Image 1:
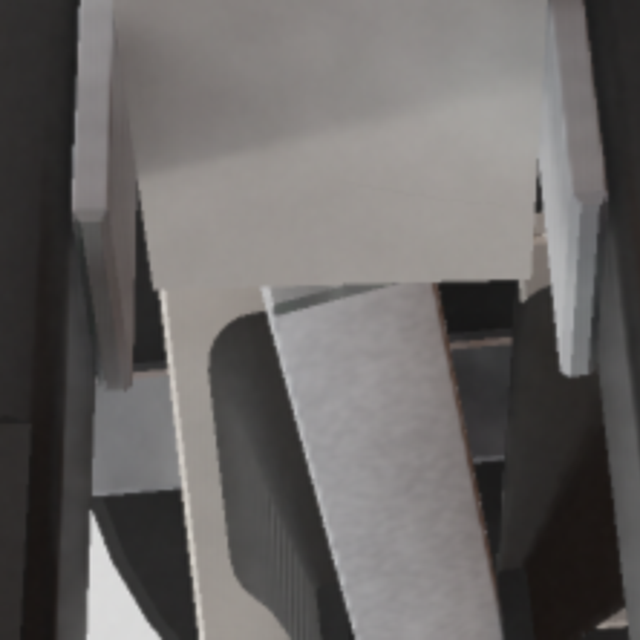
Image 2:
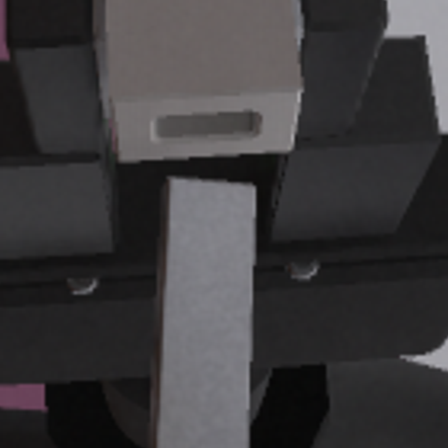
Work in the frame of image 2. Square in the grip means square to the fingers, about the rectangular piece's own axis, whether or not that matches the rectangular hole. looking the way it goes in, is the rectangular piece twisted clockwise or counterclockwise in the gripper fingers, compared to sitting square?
clockwise

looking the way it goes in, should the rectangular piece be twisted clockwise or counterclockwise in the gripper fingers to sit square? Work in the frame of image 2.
counterclockwise

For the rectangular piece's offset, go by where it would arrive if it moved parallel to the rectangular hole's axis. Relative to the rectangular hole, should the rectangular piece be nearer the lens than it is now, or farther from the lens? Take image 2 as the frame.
Nearer

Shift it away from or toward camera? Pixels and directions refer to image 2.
Toward

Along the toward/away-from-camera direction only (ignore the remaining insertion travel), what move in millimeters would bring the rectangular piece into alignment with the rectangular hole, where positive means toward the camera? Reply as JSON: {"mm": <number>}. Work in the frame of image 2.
{"mm": 2.0}

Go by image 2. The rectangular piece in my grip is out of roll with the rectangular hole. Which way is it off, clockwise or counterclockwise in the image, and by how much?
Clockwise, by 12°.

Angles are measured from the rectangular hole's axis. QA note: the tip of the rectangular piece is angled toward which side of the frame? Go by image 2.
Right

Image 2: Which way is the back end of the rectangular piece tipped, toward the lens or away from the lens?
Away from the lens
